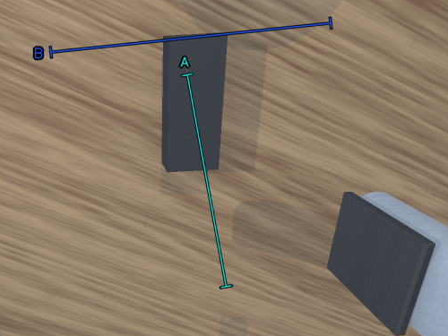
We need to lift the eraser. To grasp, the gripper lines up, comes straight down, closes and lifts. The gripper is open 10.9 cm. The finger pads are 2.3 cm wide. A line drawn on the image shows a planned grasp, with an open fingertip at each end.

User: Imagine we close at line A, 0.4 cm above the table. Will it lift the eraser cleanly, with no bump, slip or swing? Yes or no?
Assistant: No
